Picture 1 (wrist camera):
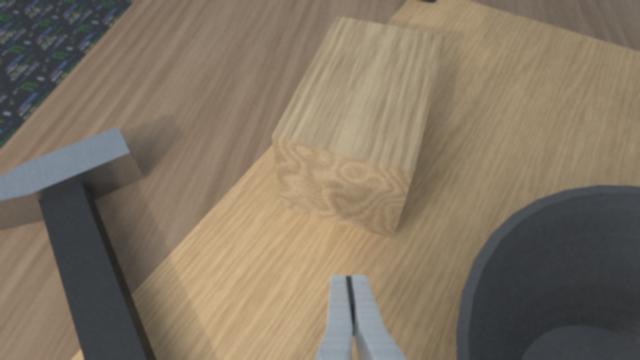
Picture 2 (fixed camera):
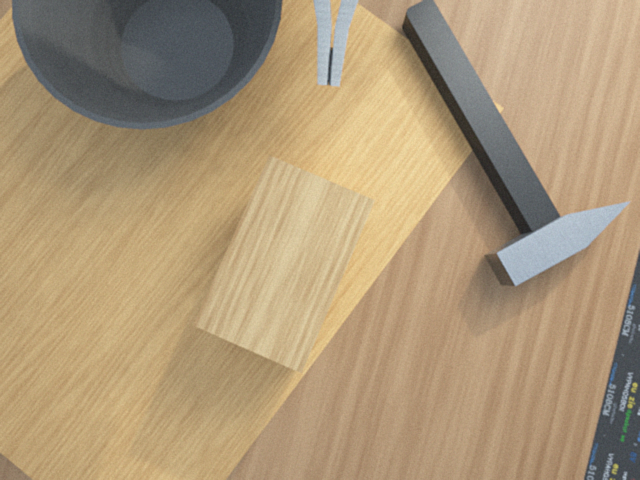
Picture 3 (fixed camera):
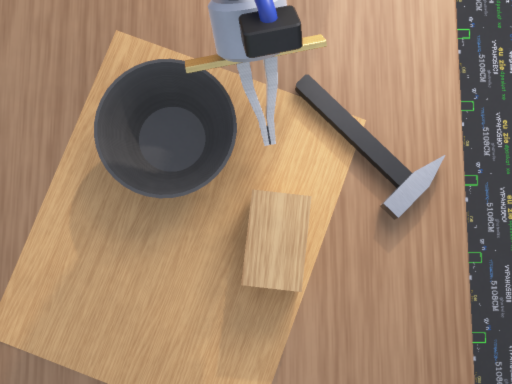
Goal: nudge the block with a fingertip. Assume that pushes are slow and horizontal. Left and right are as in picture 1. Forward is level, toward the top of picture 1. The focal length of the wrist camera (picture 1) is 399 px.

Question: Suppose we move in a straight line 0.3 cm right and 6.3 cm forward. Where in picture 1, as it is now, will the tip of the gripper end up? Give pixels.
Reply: (348, 147)

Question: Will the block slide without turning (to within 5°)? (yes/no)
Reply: yes
